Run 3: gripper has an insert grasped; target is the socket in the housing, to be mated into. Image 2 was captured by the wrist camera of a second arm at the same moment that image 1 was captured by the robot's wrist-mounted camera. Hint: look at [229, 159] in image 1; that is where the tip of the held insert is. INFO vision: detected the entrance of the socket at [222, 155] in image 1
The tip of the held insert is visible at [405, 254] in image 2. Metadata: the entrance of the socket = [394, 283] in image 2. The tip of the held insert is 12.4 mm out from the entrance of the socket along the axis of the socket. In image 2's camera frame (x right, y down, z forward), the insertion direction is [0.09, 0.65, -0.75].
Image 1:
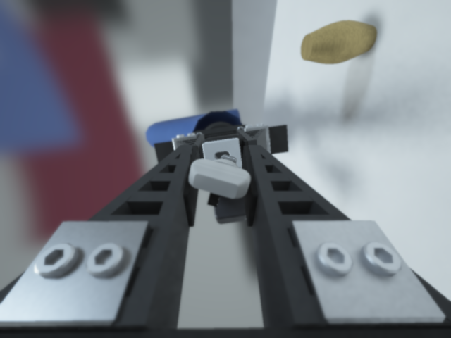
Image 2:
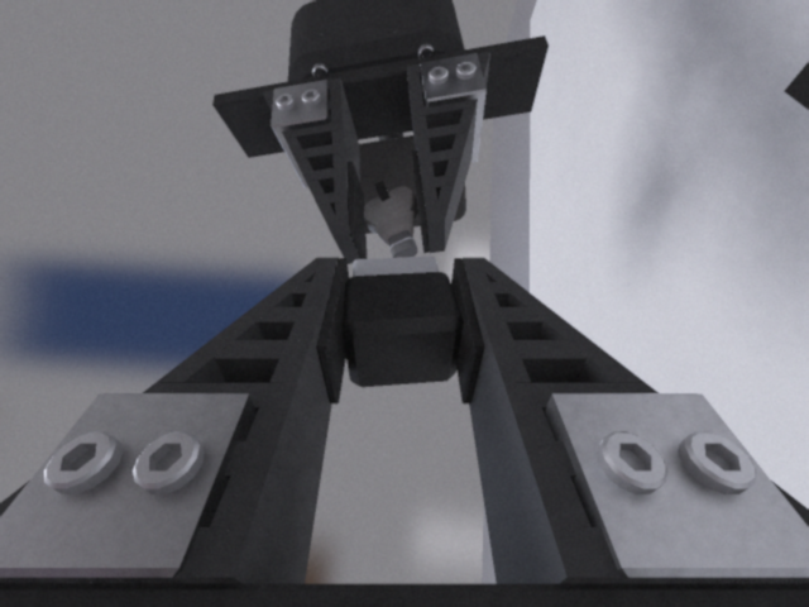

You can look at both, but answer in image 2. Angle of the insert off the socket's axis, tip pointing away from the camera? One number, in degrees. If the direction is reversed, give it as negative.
1
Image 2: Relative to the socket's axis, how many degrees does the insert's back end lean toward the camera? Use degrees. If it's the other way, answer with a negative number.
1
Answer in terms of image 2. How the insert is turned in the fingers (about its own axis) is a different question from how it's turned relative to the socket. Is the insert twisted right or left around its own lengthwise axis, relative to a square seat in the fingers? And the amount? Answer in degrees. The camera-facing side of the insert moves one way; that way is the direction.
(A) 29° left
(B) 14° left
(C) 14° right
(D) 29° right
B
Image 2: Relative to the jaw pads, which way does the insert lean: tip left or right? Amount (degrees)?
Right, 8°
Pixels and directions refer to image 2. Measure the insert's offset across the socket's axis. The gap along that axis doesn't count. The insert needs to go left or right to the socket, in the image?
Left
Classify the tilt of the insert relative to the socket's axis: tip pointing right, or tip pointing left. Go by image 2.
Right
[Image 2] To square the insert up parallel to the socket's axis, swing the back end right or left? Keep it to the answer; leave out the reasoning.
Right
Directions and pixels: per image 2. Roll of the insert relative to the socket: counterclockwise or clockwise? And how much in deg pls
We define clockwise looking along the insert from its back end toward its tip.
Clockwise, 22°
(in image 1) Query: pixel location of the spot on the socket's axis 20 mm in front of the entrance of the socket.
[219, 163]
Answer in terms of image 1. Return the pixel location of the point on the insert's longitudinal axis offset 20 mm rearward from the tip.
[223, 171]
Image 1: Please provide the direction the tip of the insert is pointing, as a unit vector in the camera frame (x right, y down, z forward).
[0.13, -0.26, 0.96]
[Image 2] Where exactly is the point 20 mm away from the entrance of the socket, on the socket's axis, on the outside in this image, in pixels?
[389, 241]
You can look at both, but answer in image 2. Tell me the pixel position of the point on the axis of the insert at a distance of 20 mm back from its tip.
[393, 219]
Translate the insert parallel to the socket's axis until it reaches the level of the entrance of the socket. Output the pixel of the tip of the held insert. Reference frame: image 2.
[410, 282]
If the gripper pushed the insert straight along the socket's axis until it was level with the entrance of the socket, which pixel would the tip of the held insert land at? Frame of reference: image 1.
[229, 155]
